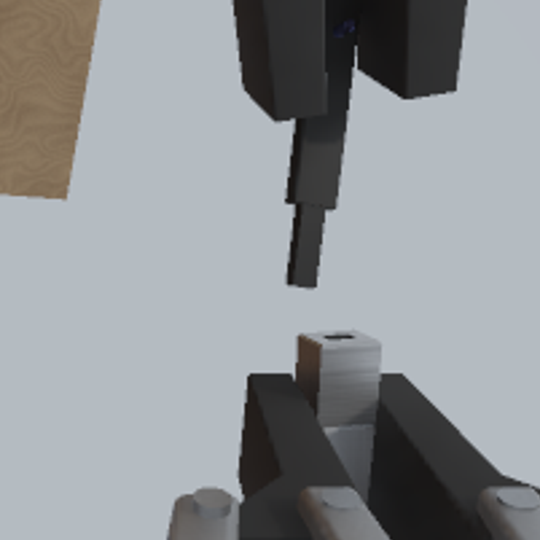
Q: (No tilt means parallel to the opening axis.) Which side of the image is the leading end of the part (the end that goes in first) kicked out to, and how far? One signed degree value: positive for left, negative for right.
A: 3.7°
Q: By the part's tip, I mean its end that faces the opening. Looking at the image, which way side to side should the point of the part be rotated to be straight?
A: Right
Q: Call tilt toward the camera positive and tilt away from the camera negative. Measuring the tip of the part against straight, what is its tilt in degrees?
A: +17.3°
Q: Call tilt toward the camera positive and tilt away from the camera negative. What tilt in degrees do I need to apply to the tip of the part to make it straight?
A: -17.3°
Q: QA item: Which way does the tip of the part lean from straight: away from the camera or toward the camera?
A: The tip leans 17.3° toward the camera.
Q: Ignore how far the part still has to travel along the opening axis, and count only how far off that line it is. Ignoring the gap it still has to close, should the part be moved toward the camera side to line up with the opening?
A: No
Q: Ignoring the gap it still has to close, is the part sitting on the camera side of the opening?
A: Yes
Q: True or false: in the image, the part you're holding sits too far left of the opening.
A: True
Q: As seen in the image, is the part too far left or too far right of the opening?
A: Too far left
